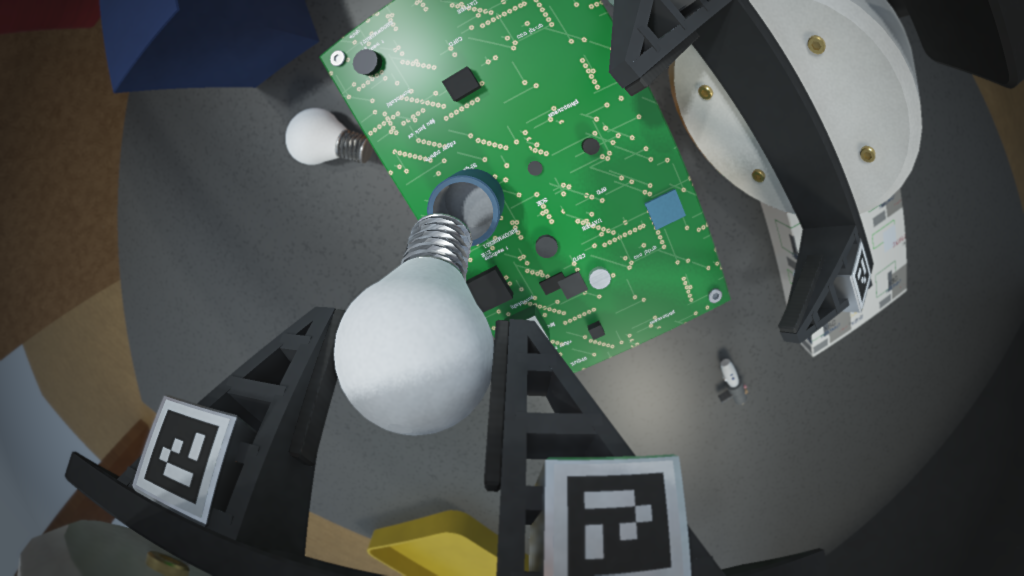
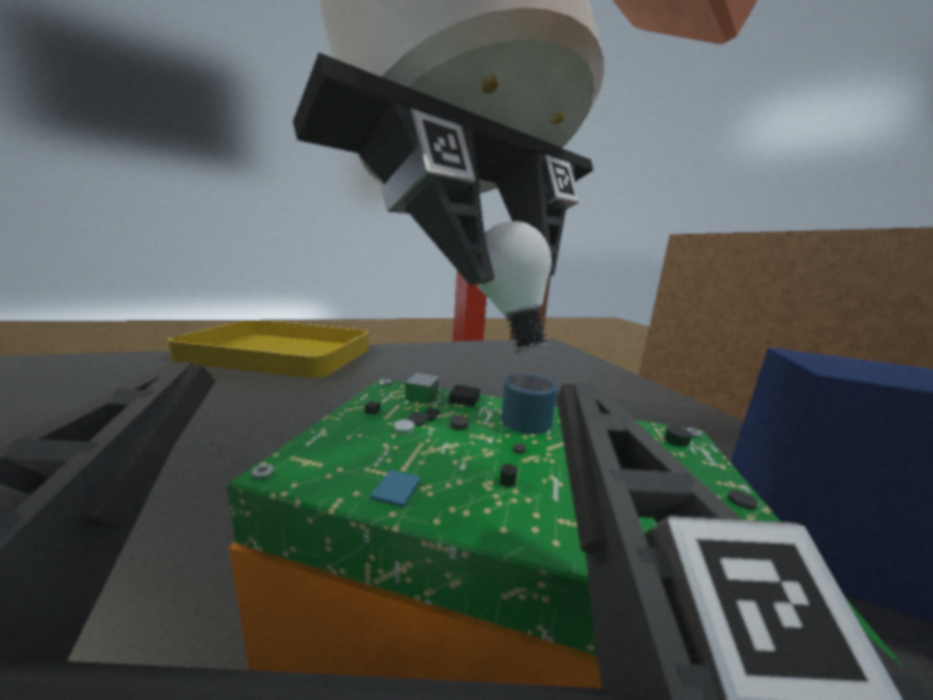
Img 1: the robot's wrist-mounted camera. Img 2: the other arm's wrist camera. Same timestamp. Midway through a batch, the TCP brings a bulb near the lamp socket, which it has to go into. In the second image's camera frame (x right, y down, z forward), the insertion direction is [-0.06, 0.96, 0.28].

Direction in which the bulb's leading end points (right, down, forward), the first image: [0.04, -0.75, 0.66]
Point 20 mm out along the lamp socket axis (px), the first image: (444, 234)
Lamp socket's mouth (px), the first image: (462, 212)
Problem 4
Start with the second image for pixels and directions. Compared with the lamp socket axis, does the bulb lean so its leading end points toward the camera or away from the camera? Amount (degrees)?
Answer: 12° toward
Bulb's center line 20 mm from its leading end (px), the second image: (517, 293)
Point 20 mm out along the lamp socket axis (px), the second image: (538, 326)
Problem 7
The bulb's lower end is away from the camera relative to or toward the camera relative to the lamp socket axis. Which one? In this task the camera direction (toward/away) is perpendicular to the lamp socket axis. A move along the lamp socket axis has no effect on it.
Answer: Away
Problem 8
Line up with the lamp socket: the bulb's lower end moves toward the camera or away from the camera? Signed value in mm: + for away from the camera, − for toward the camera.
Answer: -4
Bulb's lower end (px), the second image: (532, 348)
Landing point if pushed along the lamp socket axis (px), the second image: (528, 378)
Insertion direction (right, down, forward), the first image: [0.06, -0.41, 0.91]
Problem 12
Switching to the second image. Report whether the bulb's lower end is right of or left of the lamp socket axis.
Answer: Left
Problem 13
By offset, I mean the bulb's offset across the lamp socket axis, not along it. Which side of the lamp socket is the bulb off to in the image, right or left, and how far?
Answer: Left, 1 mm
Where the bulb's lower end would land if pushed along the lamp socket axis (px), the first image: (452, 223)
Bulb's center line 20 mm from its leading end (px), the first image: (425, 306)
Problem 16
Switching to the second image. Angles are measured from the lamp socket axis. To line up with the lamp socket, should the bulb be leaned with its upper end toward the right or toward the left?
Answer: Its upper end should be leaned toward the right.
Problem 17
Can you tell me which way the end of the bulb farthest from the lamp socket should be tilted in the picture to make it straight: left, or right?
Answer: Right
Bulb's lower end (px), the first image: (442, 236)
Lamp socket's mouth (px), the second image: (530, 382)
